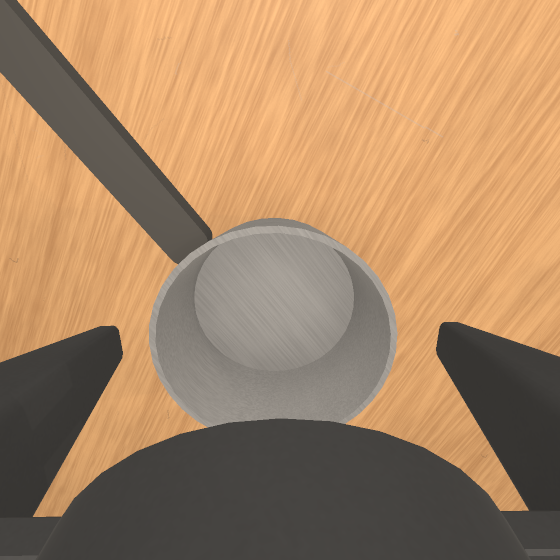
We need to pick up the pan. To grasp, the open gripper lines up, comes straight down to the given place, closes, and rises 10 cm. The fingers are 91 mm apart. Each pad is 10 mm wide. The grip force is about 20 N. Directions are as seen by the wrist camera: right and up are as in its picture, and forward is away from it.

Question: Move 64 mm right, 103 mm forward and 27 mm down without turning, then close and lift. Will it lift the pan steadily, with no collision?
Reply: No

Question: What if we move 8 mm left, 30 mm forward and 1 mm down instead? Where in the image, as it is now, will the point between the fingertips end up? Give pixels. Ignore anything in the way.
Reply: (258, 328)

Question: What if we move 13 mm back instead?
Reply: (280, 348)

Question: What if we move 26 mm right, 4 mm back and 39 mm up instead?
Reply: (372, 199)

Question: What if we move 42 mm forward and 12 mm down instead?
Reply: (279, 351)

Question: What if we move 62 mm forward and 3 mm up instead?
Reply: (279, 310)

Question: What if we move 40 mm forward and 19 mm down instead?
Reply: (279, 371)

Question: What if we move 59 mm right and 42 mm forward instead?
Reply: (424, 322)
